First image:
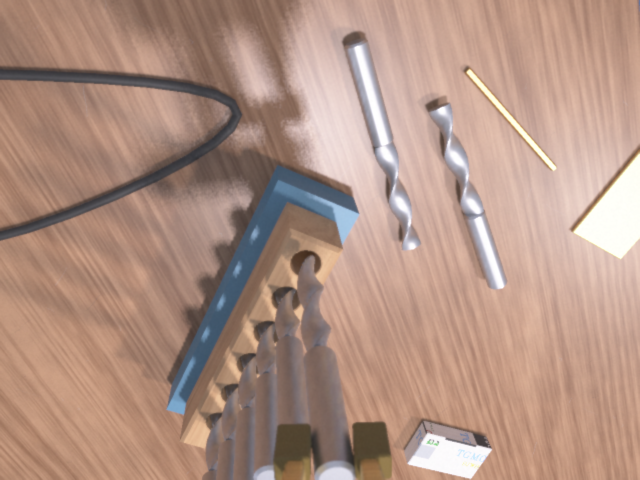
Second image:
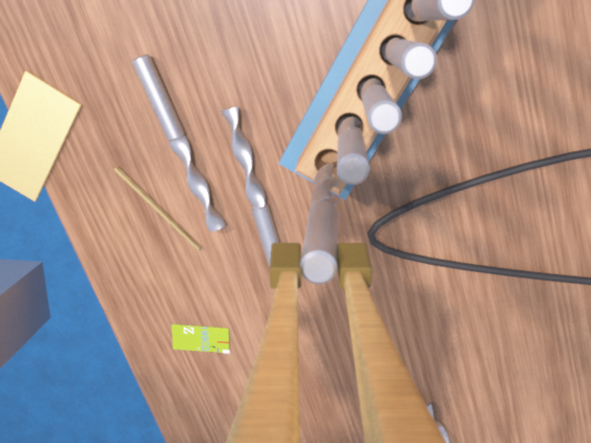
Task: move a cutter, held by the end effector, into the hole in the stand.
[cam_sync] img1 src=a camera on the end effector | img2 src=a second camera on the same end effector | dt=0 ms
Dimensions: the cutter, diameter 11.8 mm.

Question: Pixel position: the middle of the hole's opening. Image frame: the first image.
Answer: (305, 264)
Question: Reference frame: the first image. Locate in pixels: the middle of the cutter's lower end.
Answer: (307, 266)
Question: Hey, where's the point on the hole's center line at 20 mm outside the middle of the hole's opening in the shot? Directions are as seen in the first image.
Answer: (308, 287)
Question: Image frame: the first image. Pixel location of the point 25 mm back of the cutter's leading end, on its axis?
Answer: (311, 296)
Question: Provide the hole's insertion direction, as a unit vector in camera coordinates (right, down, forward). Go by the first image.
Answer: [-0.08, -0.46, 0.88]
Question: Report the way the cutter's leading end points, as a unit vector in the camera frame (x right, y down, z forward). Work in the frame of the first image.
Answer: [-0.08, -0.46, 0.88]
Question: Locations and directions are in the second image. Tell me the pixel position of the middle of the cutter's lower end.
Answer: (327, 173)
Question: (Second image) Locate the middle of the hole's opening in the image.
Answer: (328, 162)
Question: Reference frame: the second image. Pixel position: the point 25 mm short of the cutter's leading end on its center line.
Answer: (325, 186)
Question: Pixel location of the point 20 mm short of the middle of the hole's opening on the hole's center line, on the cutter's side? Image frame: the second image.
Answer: (327, 172)
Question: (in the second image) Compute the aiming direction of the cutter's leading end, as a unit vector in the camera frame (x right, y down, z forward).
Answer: [0.09, -0.34, 0.94]
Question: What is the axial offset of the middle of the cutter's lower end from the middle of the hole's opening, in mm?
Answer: 7.9
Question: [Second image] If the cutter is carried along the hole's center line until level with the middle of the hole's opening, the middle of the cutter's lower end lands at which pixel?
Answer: (327, 169)
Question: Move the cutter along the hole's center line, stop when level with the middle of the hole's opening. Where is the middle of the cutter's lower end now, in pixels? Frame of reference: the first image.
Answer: (306, 257)
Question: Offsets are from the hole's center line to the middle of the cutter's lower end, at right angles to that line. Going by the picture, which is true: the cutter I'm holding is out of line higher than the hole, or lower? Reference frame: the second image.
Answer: lower
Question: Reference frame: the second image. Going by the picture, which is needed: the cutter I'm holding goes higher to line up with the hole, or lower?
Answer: higher
